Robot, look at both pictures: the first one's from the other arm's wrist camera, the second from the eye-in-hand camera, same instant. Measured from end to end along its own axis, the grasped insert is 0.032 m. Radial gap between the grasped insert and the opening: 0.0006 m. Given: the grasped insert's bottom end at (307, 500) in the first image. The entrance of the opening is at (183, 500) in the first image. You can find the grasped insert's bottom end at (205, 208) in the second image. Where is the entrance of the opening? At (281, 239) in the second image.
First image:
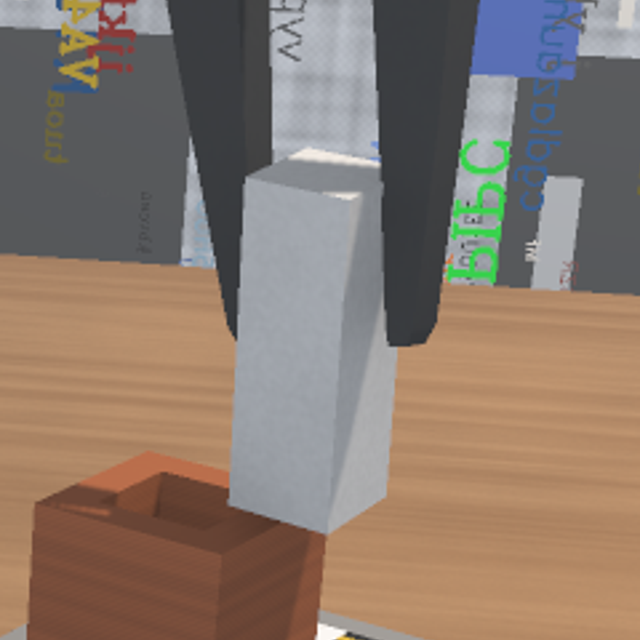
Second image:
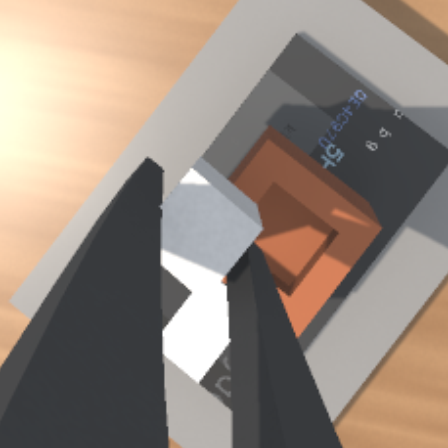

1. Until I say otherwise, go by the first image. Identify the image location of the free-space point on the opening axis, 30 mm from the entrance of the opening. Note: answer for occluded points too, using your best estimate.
(207, 187)

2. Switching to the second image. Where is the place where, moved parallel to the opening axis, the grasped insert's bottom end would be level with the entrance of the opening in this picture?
(206, 206)

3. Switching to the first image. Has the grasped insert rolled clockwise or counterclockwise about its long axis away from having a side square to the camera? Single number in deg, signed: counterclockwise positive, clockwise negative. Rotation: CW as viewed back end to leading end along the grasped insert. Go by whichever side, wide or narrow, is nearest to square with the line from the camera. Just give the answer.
-30

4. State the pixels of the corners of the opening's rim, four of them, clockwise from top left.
(97, 501), (162, 471), (267, 498), (204, 530)

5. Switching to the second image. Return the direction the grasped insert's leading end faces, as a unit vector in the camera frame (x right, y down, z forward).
[0.07, 0.15, 0.99]

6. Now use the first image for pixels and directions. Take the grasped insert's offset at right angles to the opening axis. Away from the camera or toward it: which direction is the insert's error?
Toward the camera.

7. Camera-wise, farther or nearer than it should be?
Nearer

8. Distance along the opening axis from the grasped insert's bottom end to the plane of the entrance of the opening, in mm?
1.8 mm

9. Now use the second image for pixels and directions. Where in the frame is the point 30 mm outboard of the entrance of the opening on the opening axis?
(282, 292)

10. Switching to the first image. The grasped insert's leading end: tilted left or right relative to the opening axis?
Right

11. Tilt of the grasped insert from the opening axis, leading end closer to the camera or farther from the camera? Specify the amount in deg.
Farther, 5°

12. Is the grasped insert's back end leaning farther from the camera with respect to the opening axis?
No

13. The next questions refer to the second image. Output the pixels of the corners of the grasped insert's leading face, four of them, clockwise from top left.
(200, 156), (256, 204), (210, 262), (153, 213)

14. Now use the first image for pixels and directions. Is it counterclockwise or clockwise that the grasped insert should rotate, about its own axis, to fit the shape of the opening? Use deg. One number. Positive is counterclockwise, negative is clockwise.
2

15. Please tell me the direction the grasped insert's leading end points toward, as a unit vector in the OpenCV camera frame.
[0.03, 0.90, 0.43]

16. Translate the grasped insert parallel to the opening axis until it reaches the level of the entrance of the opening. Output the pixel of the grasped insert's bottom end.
(305, 519)

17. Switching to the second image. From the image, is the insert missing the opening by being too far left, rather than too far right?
Yes

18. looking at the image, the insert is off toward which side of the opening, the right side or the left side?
the left side
